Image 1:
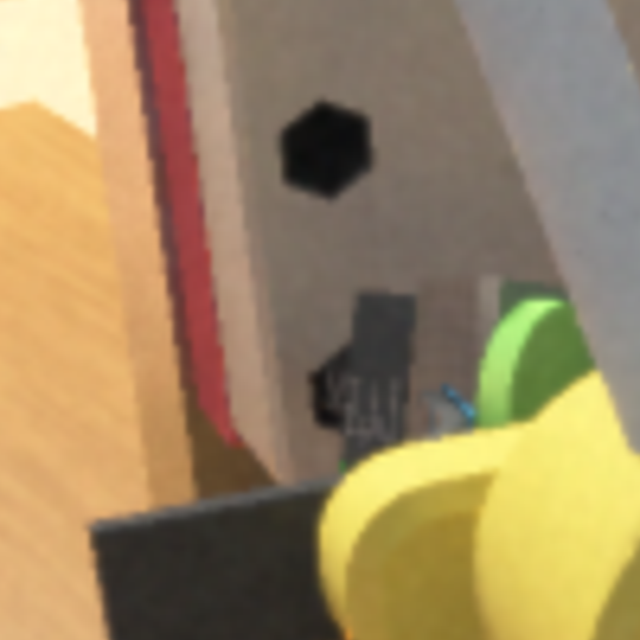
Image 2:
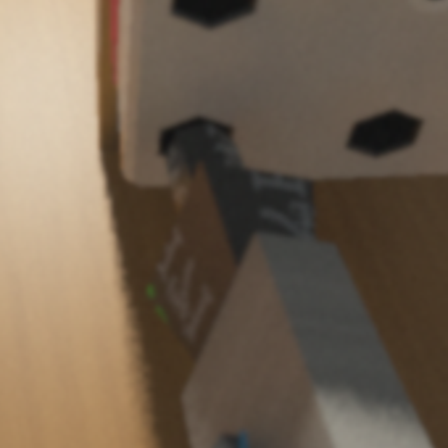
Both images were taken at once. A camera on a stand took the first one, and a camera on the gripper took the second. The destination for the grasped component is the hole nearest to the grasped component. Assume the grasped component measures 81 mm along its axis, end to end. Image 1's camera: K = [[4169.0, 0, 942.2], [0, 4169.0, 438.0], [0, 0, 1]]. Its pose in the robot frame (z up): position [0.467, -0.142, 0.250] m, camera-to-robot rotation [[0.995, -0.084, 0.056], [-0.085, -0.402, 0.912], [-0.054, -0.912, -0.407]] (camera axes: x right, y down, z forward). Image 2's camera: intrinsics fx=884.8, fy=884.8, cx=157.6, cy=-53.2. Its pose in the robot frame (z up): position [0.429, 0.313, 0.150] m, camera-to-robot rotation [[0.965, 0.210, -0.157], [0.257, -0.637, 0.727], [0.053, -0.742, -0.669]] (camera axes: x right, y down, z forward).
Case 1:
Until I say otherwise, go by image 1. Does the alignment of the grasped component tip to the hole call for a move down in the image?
yes

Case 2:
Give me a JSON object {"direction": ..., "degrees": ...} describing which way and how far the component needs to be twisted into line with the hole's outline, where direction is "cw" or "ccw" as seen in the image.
{"direction": "ccw", "degrees": 18}

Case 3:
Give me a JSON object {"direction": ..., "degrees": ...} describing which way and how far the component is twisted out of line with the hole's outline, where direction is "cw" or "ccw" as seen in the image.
{"direction": "cw", "degrees": 18}

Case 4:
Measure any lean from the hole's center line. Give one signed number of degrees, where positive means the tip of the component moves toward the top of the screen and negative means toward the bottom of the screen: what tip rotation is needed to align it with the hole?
18

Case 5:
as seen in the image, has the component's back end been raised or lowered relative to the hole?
it's been raised.

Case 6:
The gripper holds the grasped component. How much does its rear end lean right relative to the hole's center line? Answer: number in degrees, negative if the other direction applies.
3

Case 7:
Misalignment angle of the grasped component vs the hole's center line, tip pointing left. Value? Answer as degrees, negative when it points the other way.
3
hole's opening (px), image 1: (355, 391)
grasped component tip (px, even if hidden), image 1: (362, 385)
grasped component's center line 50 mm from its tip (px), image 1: (480, 394)
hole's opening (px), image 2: (195, 141)
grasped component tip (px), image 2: (199, 150)
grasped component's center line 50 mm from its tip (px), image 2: (282, 403)
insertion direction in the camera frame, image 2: [-0.08, -0.67, 0.74]
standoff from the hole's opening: 3 mm
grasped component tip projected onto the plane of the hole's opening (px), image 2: (197, 134)
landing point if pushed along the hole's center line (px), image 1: (354, 377)
